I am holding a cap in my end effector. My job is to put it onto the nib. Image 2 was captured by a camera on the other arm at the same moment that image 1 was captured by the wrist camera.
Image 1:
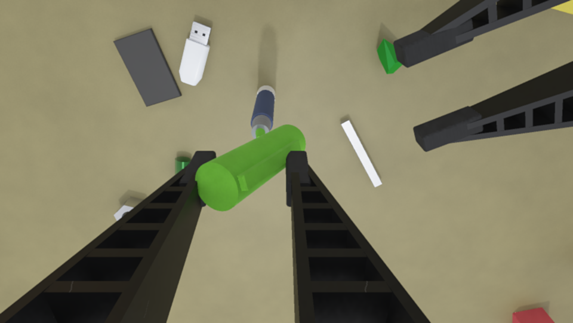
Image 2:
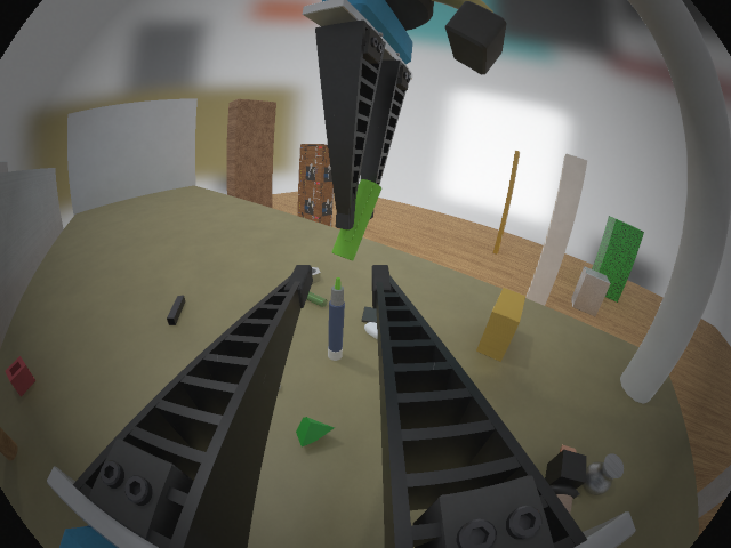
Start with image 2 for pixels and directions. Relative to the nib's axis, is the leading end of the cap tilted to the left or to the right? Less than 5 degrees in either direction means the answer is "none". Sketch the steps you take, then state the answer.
Leading end at (342, 256)
50 mm back along its center line: (369, 188)
If it were straight, that would be at (347, 181)
The difference has a component of 23.5 px to the right
At about 1.55 px/mm, that's 23.5 / 1.55 = 15.2 mm
Its rear end leans asin(15.2 / 50) = 18° that way, so its leading end points to the left
Answer: left
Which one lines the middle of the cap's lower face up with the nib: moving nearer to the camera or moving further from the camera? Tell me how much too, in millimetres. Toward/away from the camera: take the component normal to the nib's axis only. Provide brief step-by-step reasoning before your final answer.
Image 2: leading end at (342, 256), nib at (338, 278)
Image 1: leading end at (289, 142), nib at (259, 139)
Let g be the gap along the axis, d the offset away from image 2's camera, and s the offset to the right in image 2
s ≈ 2.0 mm
In image 2 it looks 14.4 mm out along the axis: 0.89 g + 0.46 d = 14.4
In image 1 it looks 13.1 mm across the axis (right is positive): -0.8 d - 0.6 s = 13.1
Solving: g = 25.4 mm, d = -17.9 mm
Answer: further, 17.9 mm
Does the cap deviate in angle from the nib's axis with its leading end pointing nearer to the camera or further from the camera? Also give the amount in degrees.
nearer, 20 degrees
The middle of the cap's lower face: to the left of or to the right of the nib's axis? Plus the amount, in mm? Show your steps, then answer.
Leading end at (342, 256), nib at (338, 278)
Gap along the axis ≈ 25.5 mm
Pushed straight on, it lands at (340, 289)
Its miss has a component of 2.7 px to the right
Scale that way ≈ 1.35 px/mm
Offset = 2.7 / 1.35 = 2.0 mm
Answer: right, 2.0 mm
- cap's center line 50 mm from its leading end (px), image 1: (222, 183)
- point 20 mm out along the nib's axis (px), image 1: (256, 156)
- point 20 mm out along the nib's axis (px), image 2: (339, 254)
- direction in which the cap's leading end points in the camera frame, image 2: [-0.36, 0.93, 0.06]
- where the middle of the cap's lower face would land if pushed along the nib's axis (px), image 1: (288, 121)
